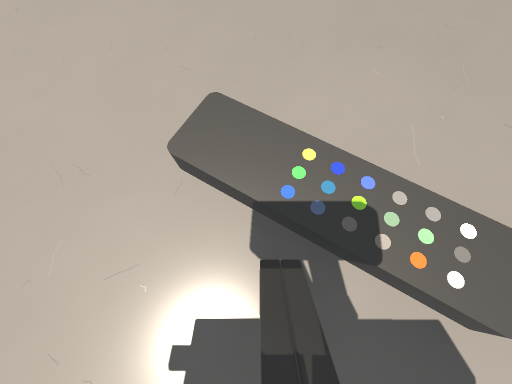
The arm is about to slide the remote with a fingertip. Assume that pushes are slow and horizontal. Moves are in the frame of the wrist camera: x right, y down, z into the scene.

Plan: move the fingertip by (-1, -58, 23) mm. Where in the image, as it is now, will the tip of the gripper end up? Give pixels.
(273, 157)

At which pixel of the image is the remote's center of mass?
(330, 197)

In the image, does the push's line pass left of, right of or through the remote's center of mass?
Left of it

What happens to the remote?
It slides, and turns clockwise by about 25° (seen from above).
